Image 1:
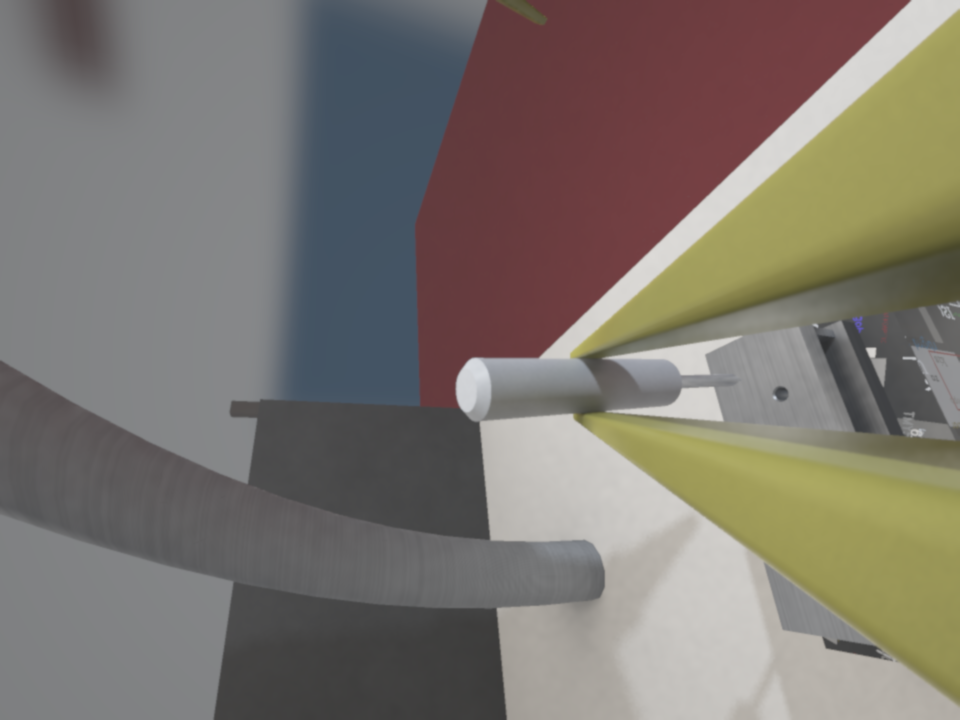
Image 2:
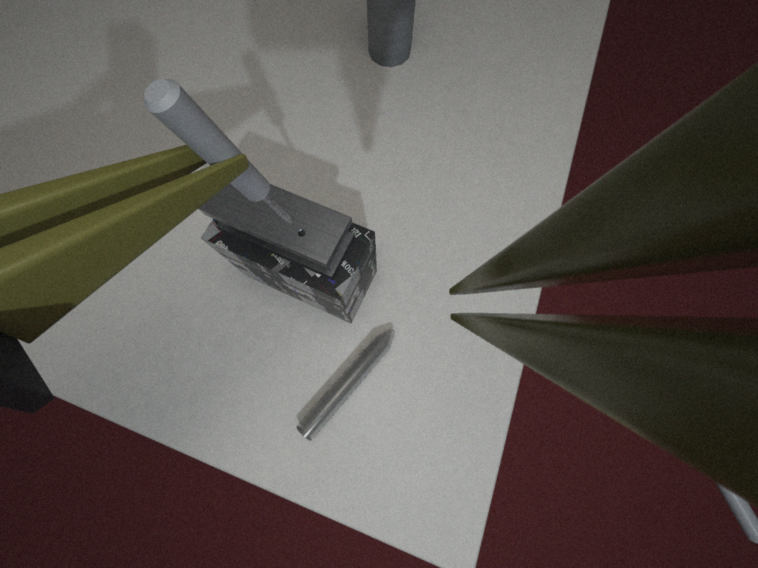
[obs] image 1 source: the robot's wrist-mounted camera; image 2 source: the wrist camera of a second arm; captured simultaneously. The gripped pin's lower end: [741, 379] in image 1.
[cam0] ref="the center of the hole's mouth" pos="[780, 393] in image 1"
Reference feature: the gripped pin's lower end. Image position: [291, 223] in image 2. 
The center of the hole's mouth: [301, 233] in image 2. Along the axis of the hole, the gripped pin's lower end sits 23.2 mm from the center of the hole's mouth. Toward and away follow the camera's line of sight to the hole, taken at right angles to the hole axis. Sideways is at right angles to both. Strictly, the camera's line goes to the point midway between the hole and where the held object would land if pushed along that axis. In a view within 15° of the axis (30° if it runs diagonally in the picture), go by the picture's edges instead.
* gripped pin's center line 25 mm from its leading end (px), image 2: [270, 202]
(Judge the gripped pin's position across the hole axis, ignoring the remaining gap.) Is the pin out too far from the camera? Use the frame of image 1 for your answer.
No
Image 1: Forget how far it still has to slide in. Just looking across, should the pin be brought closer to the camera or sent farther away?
farther away
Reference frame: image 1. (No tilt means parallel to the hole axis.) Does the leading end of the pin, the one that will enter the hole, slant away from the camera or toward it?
away
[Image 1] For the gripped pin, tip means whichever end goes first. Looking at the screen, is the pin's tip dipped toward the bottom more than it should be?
No
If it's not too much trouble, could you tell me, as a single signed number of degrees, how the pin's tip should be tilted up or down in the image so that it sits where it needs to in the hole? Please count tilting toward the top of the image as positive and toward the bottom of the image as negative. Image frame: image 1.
-4°
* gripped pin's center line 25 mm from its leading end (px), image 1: [690, 381]
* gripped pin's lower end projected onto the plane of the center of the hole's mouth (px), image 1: [791, 384]
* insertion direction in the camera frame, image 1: [0.93, 0.08, 0.35]
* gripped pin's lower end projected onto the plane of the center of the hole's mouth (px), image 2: [300, 239]
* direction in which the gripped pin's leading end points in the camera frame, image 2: [0.18, 0.25, 0.95]
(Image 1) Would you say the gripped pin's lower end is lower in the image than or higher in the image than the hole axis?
higher
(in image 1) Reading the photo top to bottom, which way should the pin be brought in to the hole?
Toward the bottom
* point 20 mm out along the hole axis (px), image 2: [293, 218]
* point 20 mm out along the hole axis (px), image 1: [737, 390]
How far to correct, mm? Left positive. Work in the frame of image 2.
-2 mm
